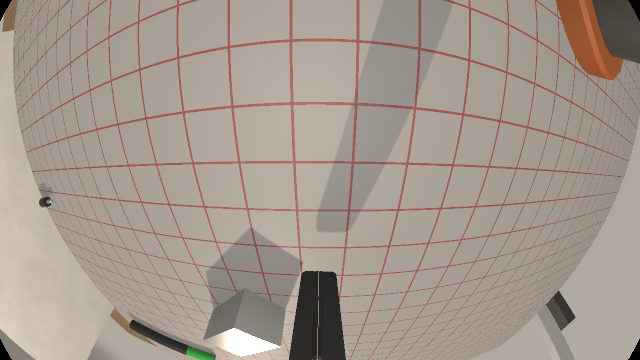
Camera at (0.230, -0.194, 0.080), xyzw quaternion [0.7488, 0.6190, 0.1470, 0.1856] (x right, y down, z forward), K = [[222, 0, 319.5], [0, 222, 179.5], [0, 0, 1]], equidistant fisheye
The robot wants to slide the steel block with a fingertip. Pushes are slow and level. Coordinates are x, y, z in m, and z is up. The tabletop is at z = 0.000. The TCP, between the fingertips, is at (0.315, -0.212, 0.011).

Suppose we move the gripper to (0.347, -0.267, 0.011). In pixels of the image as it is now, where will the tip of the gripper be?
(244, 307)

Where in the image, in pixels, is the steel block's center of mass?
(242, 326)

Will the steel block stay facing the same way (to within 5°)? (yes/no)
no

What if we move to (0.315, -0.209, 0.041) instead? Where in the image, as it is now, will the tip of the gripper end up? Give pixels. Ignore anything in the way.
(324, 327)
